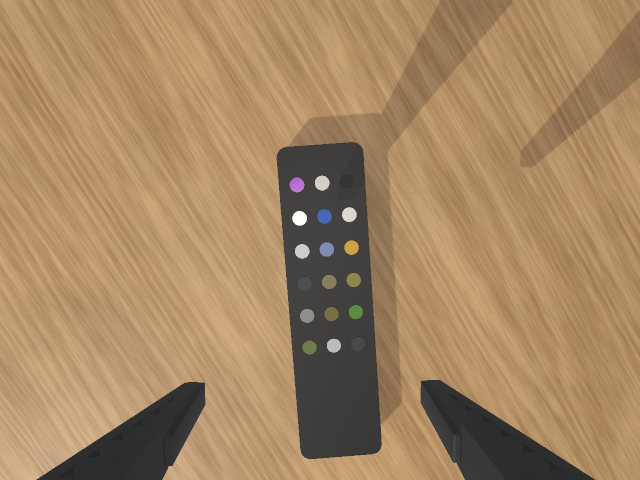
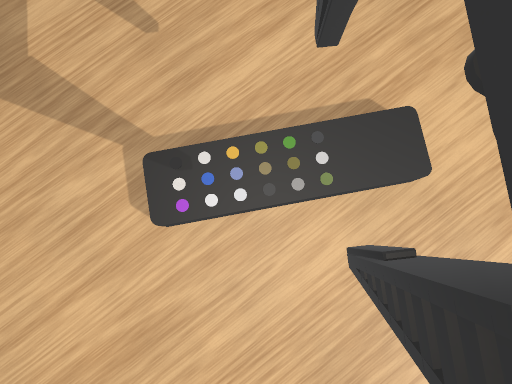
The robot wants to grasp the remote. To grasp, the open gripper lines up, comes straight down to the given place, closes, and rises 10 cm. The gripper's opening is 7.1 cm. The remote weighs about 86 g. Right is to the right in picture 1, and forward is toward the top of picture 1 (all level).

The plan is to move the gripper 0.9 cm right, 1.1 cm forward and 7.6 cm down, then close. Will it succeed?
Yes.

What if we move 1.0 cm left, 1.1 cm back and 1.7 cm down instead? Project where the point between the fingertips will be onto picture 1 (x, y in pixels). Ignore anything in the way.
[287, 399]

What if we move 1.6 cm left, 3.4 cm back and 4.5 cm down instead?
[277, 419]
